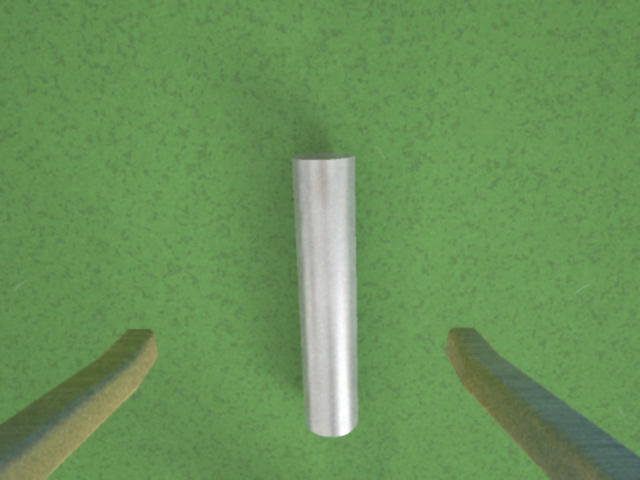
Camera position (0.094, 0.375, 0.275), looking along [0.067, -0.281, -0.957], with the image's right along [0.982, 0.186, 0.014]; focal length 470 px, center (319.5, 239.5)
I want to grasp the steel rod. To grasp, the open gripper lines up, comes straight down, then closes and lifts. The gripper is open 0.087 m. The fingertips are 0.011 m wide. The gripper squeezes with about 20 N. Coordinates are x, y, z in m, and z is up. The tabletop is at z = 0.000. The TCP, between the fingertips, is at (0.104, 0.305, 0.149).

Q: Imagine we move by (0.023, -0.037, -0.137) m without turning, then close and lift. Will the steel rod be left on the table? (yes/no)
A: no

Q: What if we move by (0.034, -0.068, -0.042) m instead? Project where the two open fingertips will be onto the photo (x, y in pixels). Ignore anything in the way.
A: (253, 446) and (455, 444)

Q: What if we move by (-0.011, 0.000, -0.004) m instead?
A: (126, 332) and (409, 330)

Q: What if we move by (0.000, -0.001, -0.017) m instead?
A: (172, 323) and (431, 322)

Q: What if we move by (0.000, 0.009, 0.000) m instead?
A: (158, 316) and (454, 315)
